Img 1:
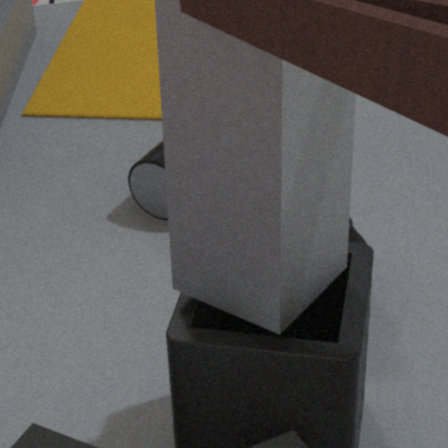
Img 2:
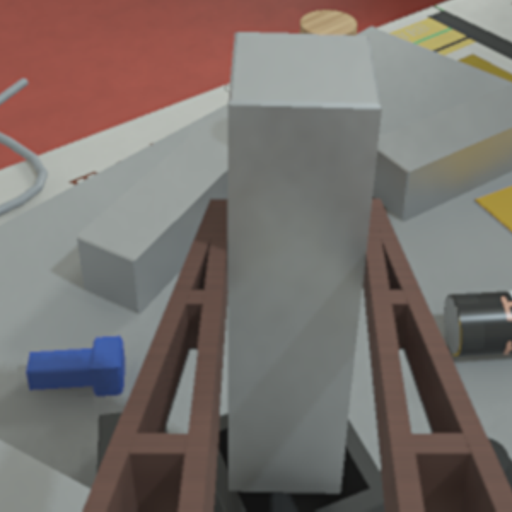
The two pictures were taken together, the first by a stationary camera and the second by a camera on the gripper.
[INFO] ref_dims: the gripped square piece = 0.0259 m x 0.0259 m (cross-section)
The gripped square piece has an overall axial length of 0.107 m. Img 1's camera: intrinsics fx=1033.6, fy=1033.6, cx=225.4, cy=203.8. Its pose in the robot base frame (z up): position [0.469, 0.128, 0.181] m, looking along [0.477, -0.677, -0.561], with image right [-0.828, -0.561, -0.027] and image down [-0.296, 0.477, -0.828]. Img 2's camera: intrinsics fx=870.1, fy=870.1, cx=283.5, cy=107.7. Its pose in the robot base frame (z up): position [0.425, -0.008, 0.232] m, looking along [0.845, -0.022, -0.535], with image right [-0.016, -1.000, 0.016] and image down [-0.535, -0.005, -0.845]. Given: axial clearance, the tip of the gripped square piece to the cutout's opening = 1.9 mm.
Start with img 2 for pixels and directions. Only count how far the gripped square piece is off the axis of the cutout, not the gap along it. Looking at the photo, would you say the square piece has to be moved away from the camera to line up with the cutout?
No
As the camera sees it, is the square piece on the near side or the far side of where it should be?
the far side
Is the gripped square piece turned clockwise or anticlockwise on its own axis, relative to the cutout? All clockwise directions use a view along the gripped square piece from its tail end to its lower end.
Clockwise
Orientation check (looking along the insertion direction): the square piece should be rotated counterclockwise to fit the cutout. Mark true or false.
True
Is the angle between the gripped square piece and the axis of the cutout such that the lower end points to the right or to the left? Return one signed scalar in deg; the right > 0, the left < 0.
-1
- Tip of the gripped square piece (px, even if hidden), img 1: (260, 279)
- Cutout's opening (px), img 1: (274, 288)
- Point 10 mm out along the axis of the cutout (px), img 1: (274, 249)
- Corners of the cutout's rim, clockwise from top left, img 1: (219, 240), (352, 253), (338, 343), (190, 327)
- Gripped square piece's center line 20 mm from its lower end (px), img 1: (260, 198)
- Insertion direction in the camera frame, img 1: [0.03, 0.83, 0.56]
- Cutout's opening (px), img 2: (288, 460)
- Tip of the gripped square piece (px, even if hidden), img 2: (284, 445)
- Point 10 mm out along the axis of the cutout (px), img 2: (289, 433)
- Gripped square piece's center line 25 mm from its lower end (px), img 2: (287, 375)
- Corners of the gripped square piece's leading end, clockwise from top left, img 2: (236, 403), (332, 405), (337, 492), (231, 490)
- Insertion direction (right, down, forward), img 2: [-0.02, 0.84, 0.53]
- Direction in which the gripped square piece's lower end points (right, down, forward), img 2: [-0.03, 0.85, 0.53]
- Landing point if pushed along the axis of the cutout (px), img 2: (283, 450)
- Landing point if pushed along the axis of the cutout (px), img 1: (260, 287)
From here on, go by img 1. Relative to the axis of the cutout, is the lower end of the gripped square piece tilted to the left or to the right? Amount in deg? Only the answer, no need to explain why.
0°
